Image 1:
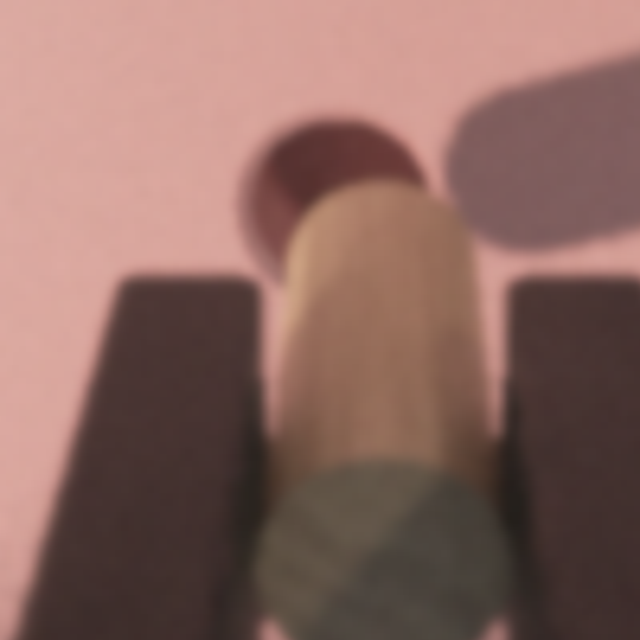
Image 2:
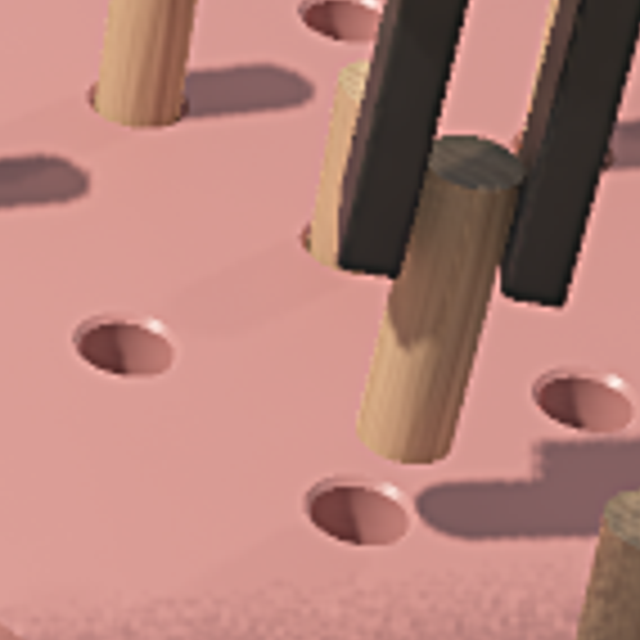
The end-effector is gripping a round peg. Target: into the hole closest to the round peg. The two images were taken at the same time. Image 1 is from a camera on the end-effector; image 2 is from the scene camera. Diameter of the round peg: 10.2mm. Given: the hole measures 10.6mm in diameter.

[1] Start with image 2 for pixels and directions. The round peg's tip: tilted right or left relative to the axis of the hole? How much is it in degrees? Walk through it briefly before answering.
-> Tip at [404, 435]
30 mm back along its center line: [464, 198]
If it were straight, that would be at [451, 197]
The difference has a component of 13.3 px right
At about 10.0 px/mm, that's 13.3 / 10.0 = 1.3 mm
Its tail end leans asin(1.3 / 30) = 2° that way, so its tip points left
=> 2° left

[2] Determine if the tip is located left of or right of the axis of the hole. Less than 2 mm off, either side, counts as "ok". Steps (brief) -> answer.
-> Tip at [404, 435], hole at [360, 510]
Gap along the axis ≈ 10.4 mm
Pushed straight in, it lands at [388, 513]
Its miss has a component of 27.7 px right
Scale that way ≈ 9.53 px/mm
Offset = 27.7 / 9.53 = 2.9 mm
=> right
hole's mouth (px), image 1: [341, 209]
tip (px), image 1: [383, 272]
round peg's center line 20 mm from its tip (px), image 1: [383, 425]
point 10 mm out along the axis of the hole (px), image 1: [329, 270]
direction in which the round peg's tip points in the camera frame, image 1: [0.00, -0.39, 0.92]
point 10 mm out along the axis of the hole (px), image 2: [375, 434]
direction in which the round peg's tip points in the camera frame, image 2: [-0.12, 0.81, 0.57]
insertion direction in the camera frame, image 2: [-0.08, 0.82, 0.57]
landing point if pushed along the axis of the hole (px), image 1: [391, 208]
